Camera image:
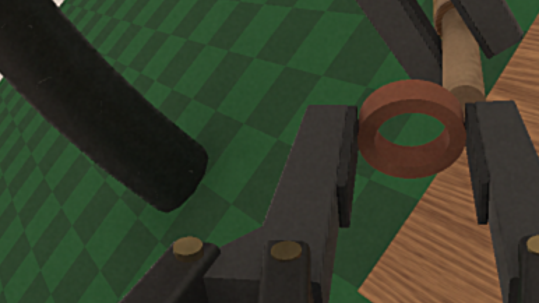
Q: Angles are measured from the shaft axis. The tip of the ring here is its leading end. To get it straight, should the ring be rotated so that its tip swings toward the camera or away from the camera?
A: Away from the camera
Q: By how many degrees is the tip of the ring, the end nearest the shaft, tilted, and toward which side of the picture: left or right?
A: 3° to the left
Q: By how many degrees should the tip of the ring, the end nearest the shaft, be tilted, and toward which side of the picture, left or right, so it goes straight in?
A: 3° to the right
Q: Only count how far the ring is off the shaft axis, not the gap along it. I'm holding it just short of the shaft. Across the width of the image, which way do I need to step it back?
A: To the right.
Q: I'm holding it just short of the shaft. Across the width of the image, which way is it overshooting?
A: To the left.
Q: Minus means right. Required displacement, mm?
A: -12 mm
